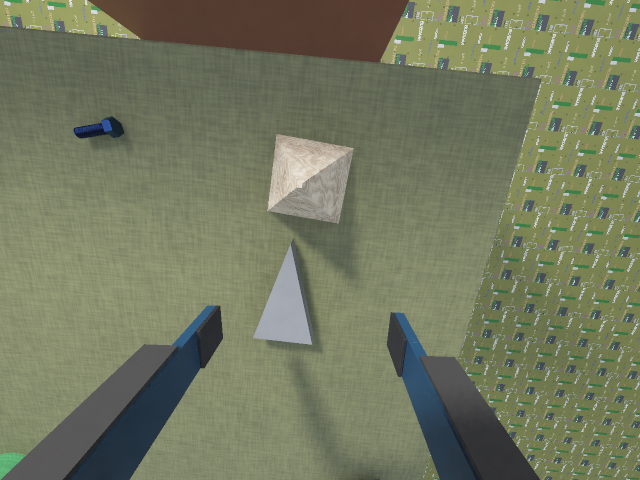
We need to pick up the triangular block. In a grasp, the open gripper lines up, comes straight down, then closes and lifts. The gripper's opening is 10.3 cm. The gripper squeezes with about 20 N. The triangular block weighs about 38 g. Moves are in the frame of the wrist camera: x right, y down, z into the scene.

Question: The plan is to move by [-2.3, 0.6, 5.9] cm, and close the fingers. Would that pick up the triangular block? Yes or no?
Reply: Yes
